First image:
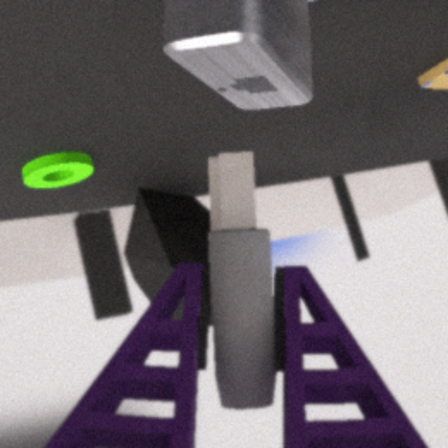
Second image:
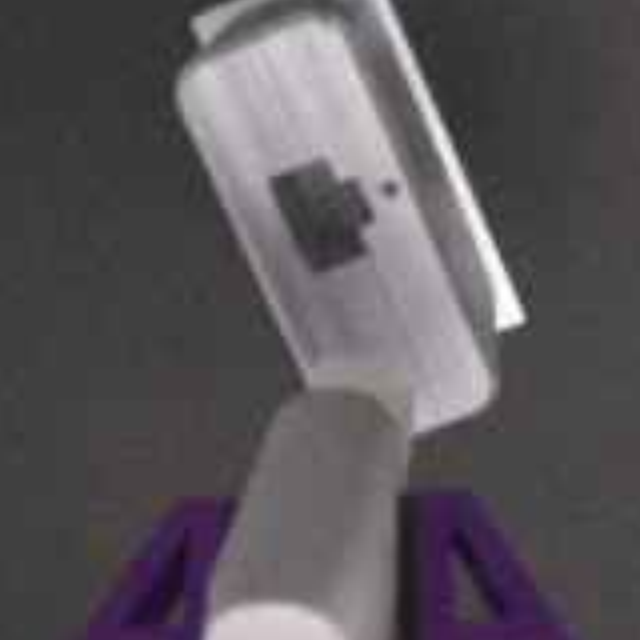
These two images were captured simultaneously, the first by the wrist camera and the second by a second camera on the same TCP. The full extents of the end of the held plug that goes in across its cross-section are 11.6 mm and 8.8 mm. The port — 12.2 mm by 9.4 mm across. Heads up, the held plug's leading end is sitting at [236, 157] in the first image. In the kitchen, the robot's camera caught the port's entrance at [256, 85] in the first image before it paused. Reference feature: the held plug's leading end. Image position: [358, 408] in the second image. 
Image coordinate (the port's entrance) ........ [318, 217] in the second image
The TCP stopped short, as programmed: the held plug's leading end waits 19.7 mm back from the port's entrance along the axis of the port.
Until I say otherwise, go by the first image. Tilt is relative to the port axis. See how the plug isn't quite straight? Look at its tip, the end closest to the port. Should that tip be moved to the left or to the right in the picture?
Right
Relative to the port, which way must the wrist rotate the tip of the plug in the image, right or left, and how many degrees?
Right, 2 degrees
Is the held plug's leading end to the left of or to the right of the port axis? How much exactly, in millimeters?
Left, 4.7 mm
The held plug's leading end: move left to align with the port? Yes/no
No
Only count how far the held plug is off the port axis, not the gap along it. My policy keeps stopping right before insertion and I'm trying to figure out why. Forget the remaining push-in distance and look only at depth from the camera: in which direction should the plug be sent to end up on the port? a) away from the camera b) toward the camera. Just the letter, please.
a
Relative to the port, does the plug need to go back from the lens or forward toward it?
Back from the lens, 14.3 mm.
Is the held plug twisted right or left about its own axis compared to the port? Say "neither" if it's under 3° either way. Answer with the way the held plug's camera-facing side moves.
Right
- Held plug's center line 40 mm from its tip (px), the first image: [245, 357]
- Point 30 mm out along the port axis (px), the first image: [259, 214]
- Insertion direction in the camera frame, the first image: [-0.01, -0.97, 0.25]
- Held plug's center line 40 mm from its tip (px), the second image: [299, 626]
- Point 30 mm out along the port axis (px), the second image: [284, 313]
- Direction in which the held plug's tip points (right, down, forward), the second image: [0.14, -0.25, 0.96]
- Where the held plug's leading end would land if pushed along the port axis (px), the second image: [371, 336]
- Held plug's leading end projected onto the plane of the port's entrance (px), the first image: [235, 65]
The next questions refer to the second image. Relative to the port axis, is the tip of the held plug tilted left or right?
Right
